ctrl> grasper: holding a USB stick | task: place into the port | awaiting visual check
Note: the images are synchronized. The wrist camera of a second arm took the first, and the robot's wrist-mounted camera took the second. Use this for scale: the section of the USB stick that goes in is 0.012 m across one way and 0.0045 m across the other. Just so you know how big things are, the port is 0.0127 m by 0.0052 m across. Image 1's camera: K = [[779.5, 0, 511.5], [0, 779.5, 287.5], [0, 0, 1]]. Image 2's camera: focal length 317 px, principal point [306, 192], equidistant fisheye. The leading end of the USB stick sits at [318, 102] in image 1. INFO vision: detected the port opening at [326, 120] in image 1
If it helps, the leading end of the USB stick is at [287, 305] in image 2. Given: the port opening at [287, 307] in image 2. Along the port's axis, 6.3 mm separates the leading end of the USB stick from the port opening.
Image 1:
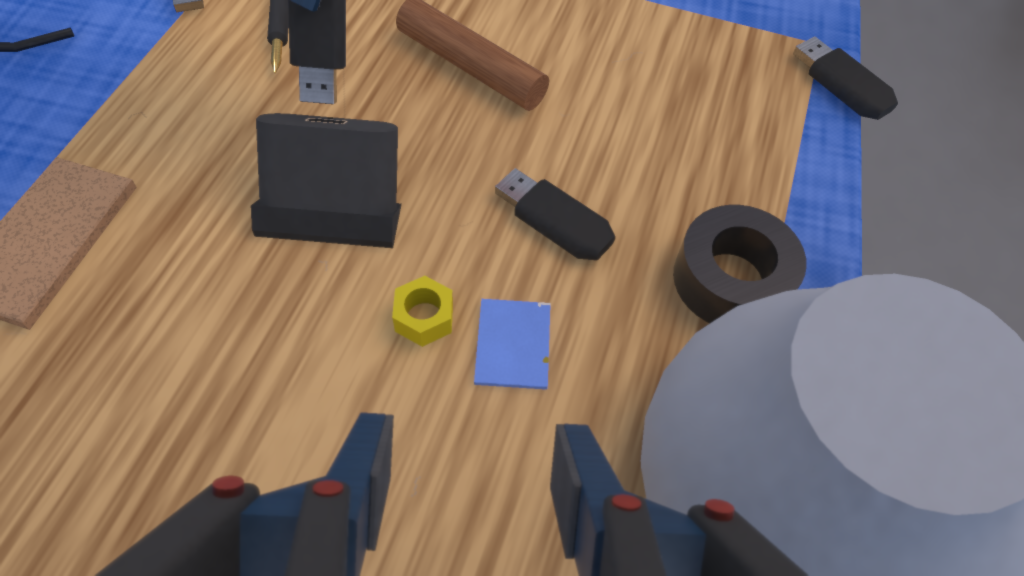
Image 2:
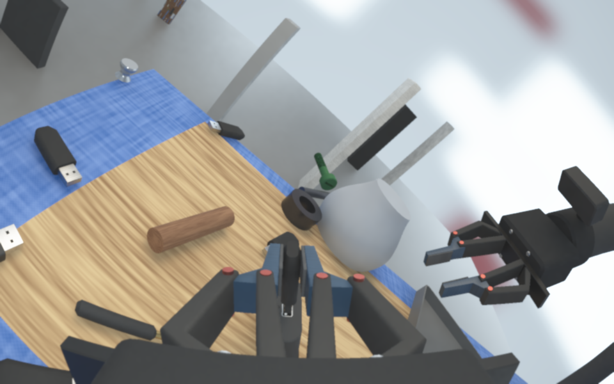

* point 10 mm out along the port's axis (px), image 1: [326, 91]
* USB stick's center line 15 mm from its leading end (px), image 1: [317, 57]
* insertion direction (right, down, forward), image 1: [-0.08, 0.93, 0.36]
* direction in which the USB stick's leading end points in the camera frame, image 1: [-0.08, 0.93, 0.36]
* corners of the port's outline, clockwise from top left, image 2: [283, 299], [291, 299], [291, 316], [282, 315]
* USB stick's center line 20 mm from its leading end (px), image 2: [289, 284]
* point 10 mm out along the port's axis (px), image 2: [288, 297]
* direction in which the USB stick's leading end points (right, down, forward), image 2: [-0.09, 0.83, 0.56]
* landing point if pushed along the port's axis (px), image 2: [287, 311]
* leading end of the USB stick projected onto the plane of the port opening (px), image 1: [318, 120]

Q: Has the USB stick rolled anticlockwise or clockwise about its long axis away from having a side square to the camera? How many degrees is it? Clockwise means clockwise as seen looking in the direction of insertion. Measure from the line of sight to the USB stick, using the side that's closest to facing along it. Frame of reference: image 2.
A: 3° anticlockwise

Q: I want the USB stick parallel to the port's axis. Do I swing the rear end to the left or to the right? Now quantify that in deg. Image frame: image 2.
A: 0°

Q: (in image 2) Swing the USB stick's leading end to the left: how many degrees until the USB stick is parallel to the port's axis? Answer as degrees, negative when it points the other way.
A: 0

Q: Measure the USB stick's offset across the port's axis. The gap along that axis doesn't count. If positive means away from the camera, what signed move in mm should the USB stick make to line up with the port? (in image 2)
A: +3 mm

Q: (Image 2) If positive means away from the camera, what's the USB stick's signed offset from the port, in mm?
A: -3 mm
